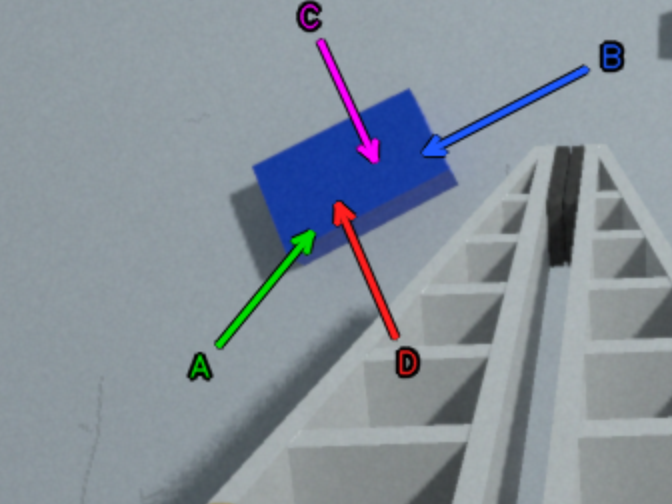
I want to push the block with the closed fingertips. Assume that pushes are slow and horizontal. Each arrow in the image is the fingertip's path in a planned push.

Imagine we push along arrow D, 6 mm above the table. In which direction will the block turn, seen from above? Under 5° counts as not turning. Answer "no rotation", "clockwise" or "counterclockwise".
clockwise

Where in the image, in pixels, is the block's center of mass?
(357, 175)

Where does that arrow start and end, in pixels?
From (395, 336) to (338, 205)
